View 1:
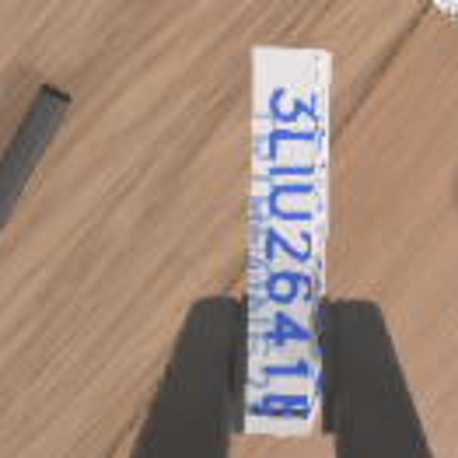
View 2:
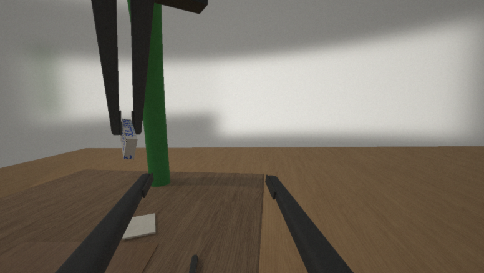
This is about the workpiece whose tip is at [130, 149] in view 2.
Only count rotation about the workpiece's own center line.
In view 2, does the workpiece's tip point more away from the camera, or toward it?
Toward
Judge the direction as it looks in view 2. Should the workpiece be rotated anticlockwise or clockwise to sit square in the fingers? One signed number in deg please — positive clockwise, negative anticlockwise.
-7
